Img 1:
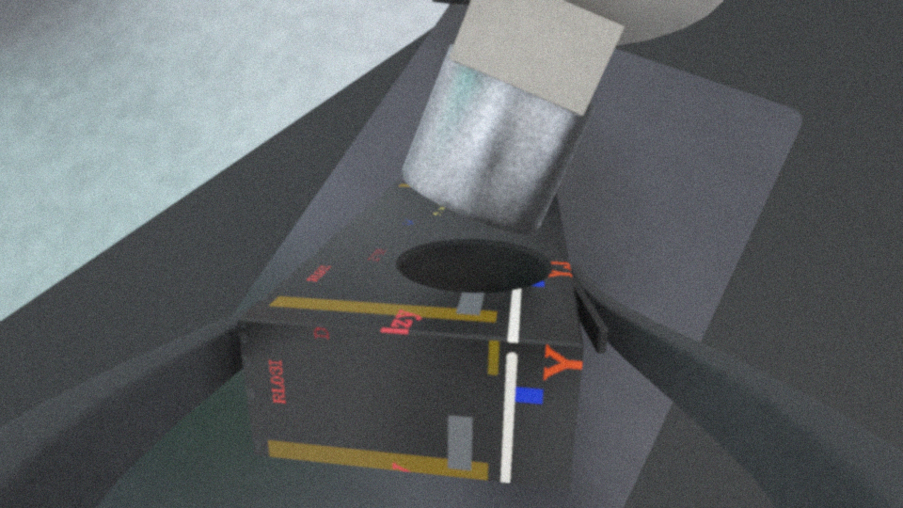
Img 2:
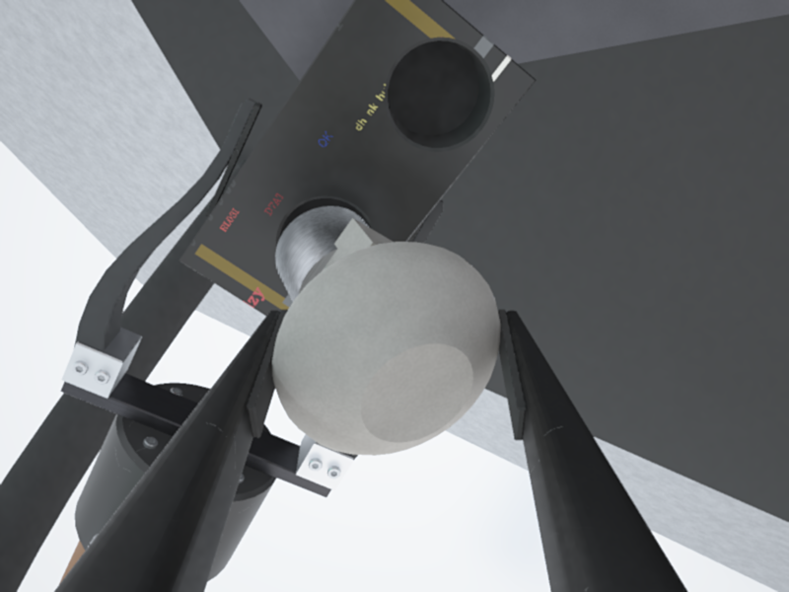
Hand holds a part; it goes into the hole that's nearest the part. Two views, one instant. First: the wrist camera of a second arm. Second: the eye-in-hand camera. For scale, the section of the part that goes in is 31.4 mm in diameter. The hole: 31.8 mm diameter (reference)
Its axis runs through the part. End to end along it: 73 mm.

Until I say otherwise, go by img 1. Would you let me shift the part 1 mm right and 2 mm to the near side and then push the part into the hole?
Not yet. Swing the part's back end 22 degrees left and 4 degrees to the near side, pivoting on its tip. Then make that move, and guide it straight in.
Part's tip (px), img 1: (468, 203)
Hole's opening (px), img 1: (473, 262)
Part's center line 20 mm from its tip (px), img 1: (507, 113)
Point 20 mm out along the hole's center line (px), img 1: (476, 170)
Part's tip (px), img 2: (323, 251)
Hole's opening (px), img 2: (326, 245)
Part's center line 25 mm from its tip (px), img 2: (349, 290)
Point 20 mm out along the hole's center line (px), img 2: (322, 267)
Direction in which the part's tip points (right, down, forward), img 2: [-0.37, -0.49, 0.79]
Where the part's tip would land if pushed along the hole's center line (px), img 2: (326, 238)
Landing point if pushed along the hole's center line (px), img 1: (467, 258)
